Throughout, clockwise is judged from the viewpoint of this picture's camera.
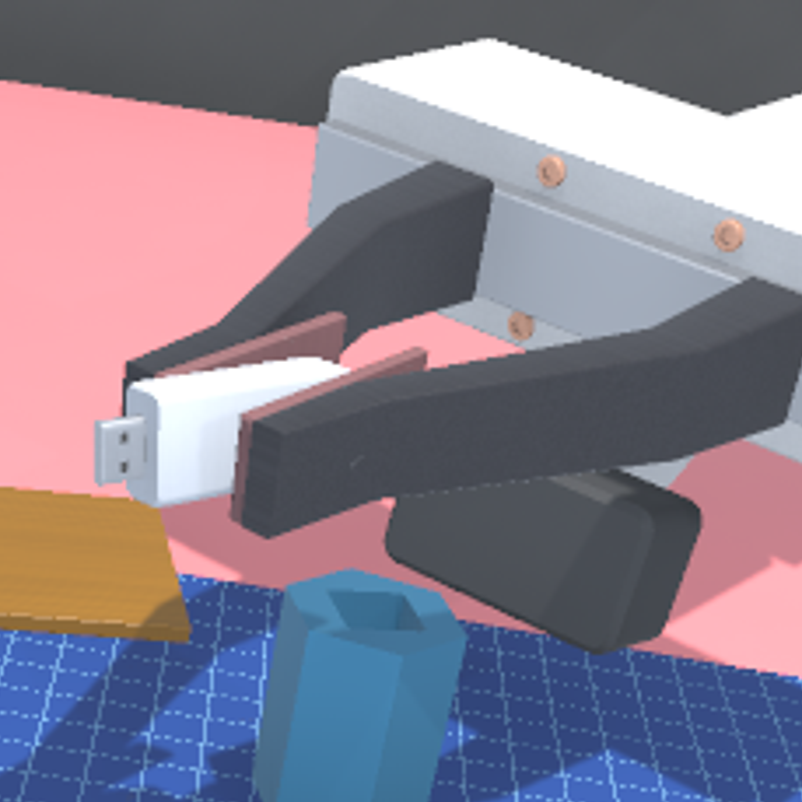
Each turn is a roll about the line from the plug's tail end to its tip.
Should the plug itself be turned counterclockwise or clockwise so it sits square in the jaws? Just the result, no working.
Clockwise
